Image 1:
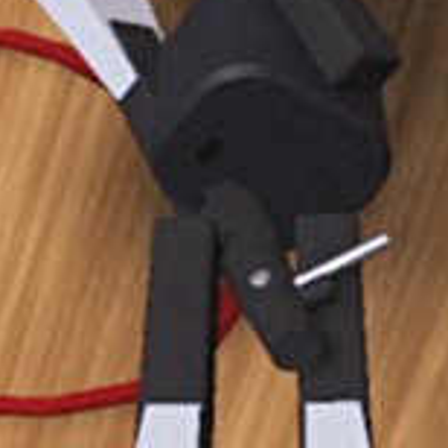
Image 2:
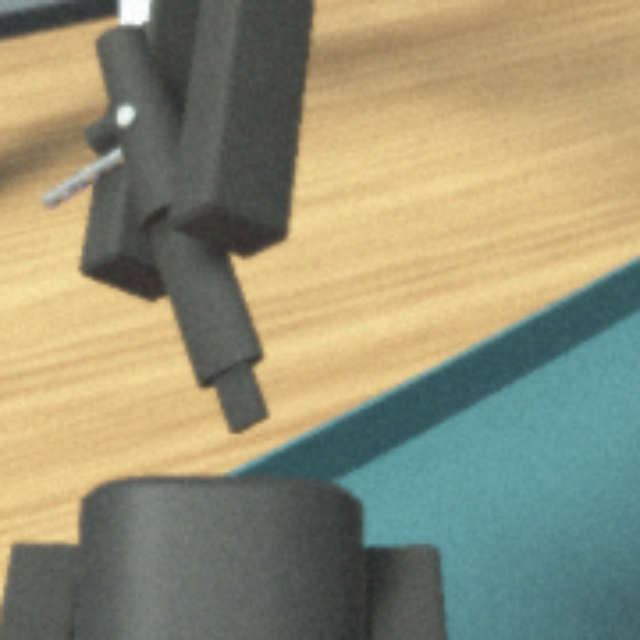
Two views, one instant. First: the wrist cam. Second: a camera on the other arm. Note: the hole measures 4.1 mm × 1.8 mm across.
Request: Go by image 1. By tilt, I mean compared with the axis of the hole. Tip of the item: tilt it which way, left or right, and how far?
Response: 11° to the right
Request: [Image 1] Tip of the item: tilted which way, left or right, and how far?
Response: 11° to the left
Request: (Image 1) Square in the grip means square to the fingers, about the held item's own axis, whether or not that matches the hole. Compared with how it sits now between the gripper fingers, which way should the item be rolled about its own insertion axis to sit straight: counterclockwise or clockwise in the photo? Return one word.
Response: clockwise
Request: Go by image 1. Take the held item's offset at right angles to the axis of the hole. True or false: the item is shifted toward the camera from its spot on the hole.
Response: False
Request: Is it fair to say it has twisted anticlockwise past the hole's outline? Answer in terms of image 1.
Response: No
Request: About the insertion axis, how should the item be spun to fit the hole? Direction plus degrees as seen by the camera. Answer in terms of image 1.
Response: CCW 33°
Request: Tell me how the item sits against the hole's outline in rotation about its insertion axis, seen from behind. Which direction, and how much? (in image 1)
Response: Clockwise, 33 degrees
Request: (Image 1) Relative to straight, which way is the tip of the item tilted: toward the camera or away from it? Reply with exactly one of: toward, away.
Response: away
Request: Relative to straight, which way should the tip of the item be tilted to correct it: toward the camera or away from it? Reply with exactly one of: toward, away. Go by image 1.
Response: toward
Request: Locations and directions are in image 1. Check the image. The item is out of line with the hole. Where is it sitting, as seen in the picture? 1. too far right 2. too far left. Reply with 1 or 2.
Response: 1
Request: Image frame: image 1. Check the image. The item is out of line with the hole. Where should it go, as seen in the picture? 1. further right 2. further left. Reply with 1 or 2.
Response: 2
